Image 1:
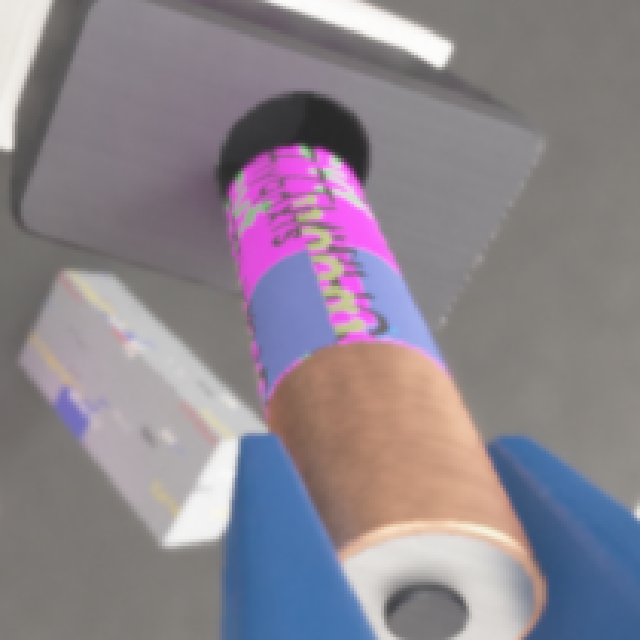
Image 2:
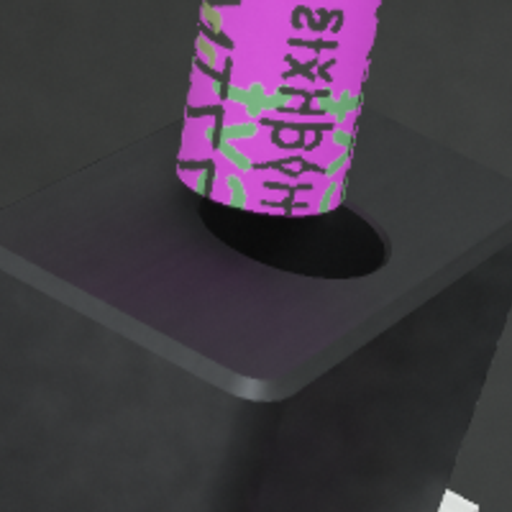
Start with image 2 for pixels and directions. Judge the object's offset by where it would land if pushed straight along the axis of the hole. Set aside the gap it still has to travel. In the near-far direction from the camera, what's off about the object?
It's too far from the camera.
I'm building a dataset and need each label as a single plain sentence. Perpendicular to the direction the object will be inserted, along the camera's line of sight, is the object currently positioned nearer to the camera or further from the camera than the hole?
It is positioned further from the camera.
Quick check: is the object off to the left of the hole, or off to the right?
It's off to the left.
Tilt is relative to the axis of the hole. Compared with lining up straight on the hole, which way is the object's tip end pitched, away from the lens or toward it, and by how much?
Toward the lens, 6°
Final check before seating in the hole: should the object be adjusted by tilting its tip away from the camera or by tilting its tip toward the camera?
It should be adjusted by tilting its tip 6° away from the camera.
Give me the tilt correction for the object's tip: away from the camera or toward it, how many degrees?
Away from the camera, 6°
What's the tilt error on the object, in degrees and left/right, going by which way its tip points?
6° right
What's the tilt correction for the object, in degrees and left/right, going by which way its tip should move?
6° left
